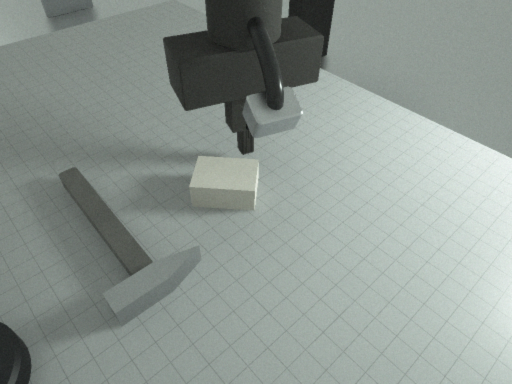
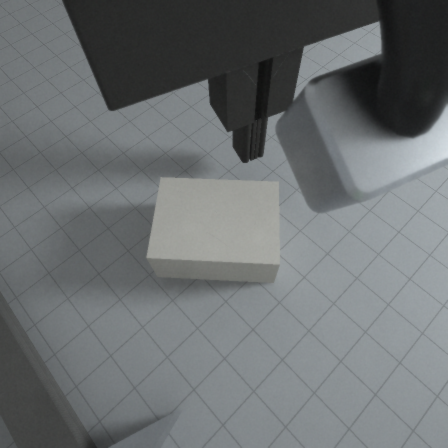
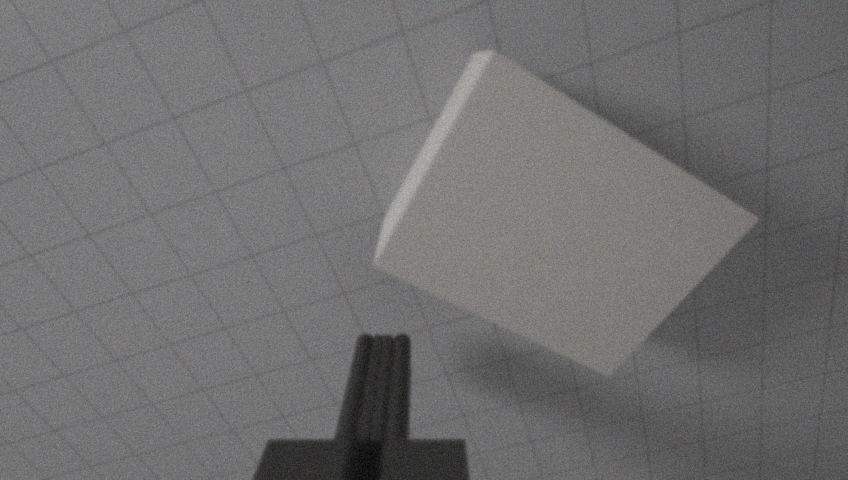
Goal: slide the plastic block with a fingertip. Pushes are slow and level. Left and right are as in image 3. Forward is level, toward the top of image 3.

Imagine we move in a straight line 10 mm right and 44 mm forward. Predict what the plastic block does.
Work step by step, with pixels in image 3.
The push goes from (384, 358) to (419, 206).
In image 3, it goes mostly up.
The center of mass is at (543, 218).
The push's line passes left of the center of mass.
Pushing up, left of the center of mass, turns it clockwise.
Answer: It slides, and turns clockwise by about 30° (seen from above).
